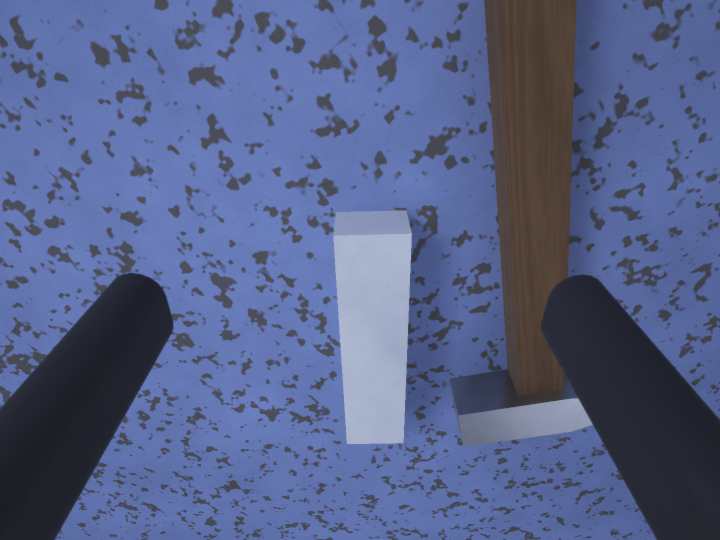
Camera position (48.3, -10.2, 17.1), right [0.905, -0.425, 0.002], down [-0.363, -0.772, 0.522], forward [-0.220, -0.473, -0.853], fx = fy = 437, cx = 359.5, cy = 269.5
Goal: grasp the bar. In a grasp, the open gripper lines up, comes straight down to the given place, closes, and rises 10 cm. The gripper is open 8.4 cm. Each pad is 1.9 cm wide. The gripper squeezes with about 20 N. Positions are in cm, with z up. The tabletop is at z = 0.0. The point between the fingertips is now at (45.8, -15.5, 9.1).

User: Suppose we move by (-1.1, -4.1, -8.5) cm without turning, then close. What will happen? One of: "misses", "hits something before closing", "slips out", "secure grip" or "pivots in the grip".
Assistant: secure grip

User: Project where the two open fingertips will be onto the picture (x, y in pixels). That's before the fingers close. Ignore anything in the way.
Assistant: (280, 269) and (470, 269)

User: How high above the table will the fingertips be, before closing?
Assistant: 0.6 cm
